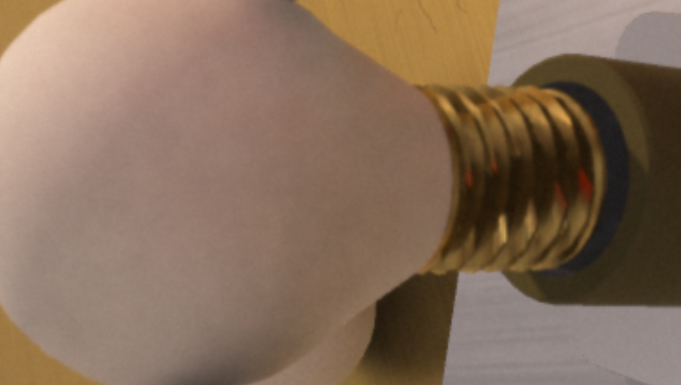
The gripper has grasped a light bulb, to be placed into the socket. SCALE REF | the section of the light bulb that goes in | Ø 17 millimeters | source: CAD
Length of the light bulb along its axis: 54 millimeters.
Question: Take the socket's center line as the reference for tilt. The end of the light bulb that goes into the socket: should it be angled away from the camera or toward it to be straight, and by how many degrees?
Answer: Away from the camera, 3°
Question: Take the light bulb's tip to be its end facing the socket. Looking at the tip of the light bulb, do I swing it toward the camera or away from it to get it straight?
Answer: Away
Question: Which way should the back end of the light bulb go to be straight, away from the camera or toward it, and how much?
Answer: Toward the camera, 3 degrees.
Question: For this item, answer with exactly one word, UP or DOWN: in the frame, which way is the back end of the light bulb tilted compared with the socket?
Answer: DOWN
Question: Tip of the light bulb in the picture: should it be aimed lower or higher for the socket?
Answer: lower
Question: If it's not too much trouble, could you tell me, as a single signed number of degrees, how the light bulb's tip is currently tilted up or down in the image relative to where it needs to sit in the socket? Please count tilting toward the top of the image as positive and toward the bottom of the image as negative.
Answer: +4°
